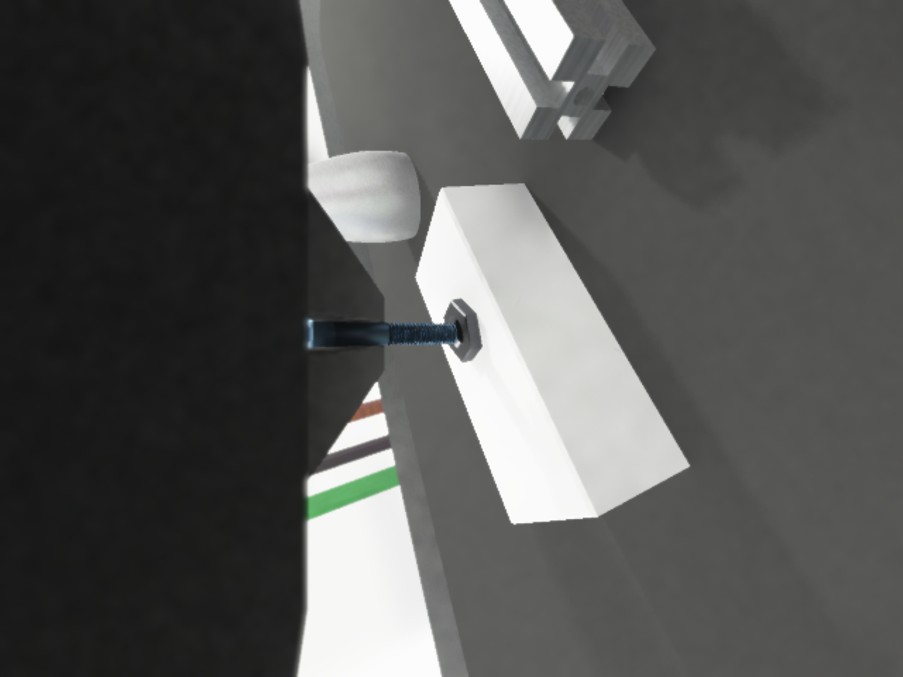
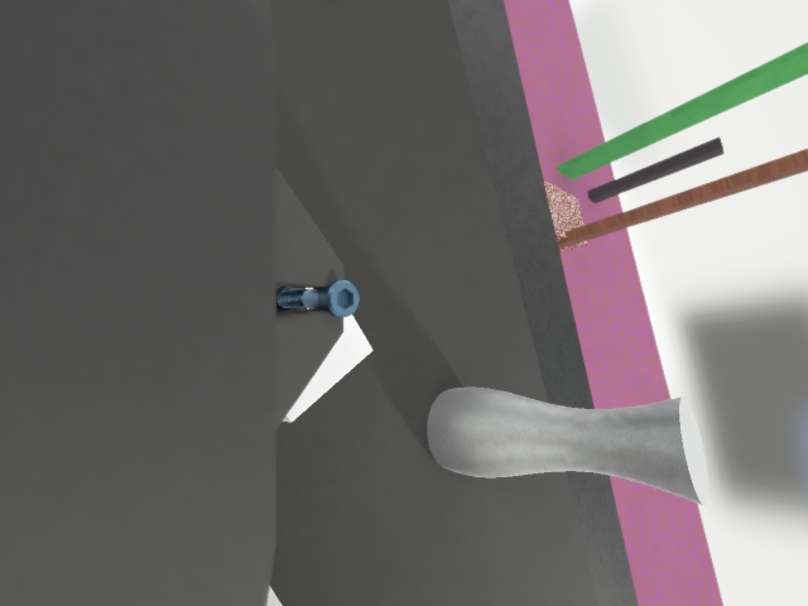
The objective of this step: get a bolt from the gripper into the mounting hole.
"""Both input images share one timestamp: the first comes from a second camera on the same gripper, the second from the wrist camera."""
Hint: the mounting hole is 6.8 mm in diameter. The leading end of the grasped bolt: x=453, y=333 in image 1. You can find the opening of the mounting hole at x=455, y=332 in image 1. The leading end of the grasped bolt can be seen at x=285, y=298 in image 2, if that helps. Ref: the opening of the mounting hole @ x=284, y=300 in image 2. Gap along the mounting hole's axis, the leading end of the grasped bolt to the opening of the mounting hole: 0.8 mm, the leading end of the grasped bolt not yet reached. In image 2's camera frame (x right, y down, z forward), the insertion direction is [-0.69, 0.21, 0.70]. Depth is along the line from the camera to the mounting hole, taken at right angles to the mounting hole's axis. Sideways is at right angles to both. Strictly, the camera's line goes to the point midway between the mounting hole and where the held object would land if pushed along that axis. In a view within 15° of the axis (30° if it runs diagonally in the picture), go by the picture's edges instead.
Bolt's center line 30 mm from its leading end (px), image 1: x=338, y=333
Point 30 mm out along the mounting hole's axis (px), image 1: x=344, y=357
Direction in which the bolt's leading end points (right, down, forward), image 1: [0.90, 0.00, 0.43]
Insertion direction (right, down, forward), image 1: [0.89, -0.21, 0.41]
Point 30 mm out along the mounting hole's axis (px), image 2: x=331, y=277
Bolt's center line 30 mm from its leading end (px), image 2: x=332, y=298
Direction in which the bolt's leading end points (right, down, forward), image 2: [-0.69, 0.00, 0.72]
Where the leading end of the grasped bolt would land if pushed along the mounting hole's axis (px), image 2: x=284, y=299
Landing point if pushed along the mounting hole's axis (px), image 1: x=455, y=333
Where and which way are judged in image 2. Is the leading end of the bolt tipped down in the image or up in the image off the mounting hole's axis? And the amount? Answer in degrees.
Up, 10 deg
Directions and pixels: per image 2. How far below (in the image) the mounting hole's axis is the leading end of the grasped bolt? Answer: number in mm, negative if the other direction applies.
0
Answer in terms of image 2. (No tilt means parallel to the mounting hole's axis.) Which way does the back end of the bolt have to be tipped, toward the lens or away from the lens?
Away from the lens
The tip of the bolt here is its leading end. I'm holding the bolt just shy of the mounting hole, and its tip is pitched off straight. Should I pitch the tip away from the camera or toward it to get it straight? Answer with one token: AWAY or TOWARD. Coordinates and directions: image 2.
TOWARD
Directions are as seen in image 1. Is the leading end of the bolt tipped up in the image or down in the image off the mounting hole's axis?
Down
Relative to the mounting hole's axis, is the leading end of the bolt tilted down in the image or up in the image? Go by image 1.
Down
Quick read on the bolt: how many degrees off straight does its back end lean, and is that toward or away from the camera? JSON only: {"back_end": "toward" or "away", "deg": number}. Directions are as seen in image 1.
{"back_end": "toward", "deg": 2}
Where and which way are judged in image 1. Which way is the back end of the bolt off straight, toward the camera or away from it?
Toward the camera, by 2°.
